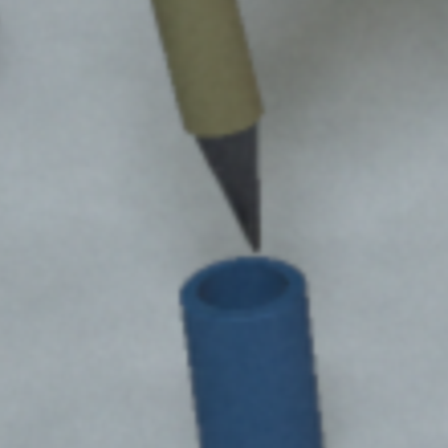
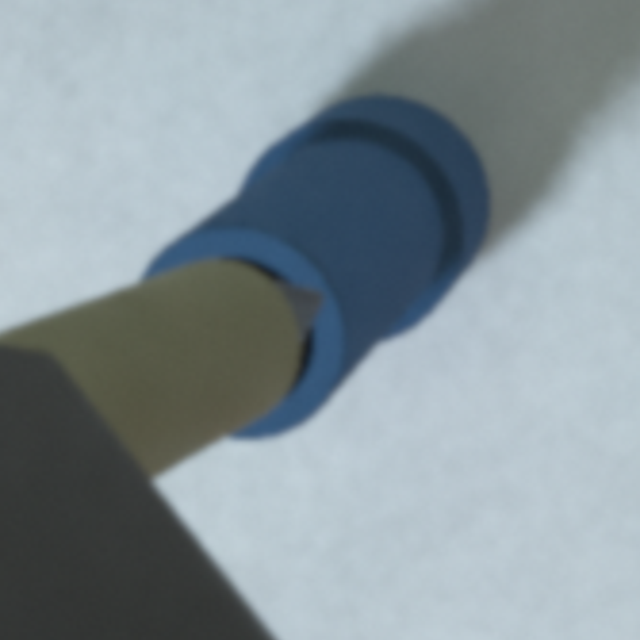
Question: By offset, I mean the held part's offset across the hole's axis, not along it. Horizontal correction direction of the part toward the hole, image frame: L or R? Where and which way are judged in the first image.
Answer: L
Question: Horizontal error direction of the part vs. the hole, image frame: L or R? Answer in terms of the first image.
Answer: R
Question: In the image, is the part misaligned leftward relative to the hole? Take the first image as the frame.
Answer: No
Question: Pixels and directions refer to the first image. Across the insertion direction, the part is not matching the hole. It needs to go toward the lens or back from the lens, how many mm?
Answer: Toward the lens, 8.0 mm.
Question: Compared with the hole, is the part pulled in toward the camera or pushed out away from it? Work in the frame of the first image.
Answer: Pushed out
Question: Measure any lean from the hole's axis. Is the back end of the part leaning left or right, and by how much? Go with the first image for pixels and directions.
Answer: Left, 7°
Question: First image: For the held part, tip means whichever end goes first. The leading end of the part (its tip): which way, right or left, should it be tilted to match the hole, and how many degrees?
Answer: Left, 7°
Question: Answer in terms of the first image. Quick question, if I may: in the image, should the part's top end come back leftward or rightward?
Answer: It should come back 7° rightward.
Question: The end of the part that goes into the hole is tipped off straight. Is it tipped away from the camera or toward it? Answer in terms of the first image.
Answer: toward
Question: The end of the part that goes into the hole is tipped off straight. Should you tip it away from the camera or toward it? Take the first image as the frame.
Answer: away
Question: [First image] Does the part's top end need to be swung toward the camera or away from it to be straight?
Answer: The top end needs to be swung toward the camera.
